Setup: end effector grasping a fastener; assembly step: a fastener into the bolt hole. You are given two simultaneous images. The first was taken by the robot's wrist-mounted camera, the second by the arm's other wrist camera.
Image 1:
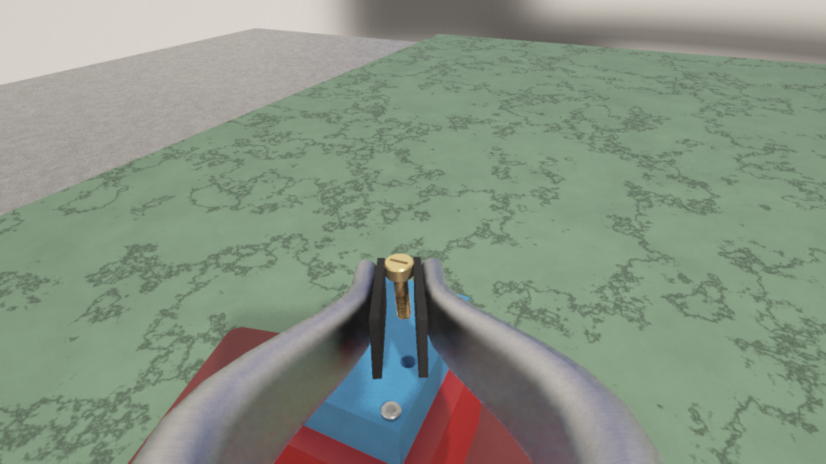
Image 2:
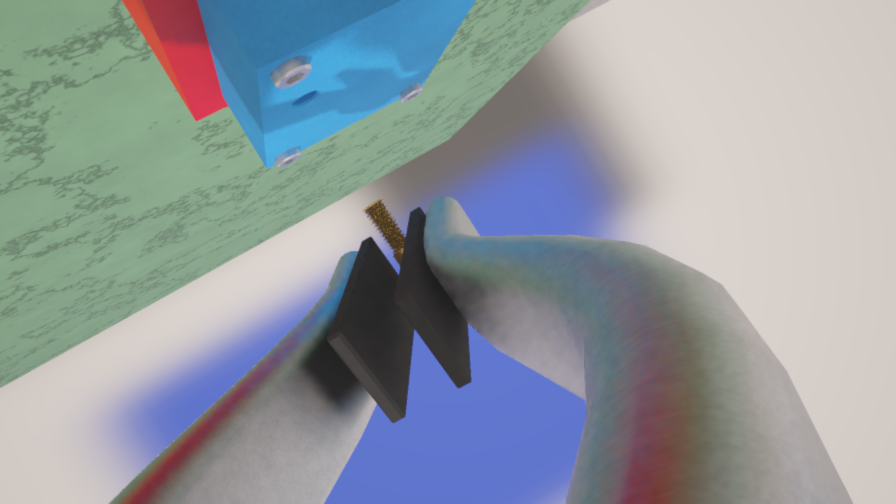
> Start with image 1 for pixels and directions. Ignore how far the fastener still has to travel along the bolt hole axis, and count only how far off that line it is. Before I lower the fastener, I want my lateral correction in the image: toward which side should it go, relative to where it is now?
The right.
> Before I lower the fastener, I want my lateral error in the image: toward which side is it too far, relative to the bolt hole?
The left.
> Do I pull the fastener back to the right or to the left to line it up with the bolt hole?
right
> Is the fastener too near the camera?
Yes
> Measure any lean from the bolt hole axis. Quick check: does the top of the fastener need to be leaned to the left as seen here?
No.
